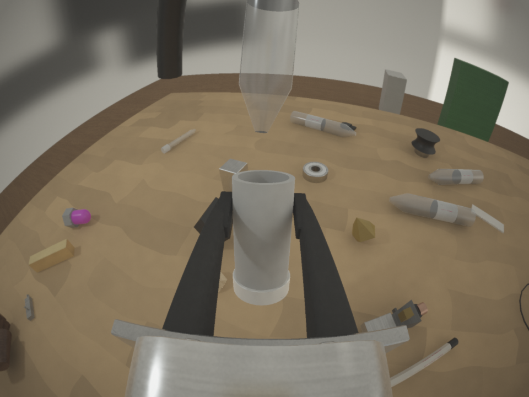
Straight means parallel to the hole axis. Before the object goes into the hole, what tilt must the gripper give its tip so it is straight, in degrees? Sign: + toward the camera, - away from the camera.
+6.3°
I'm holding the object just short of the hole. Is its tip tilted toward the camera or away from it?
Away from the camera.
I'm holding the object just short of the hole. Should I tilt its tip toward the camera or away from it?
Toward the camera.
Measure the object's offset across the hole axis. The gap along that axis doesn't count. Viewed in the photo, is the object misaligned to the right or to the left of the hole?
Left
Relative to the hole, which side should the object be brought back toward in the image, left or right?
Right
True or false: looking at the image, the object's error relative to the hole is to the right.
False
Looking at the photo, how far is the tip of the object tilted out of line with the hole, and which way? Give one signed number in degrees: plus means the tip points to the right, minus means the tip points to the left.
-3.6°
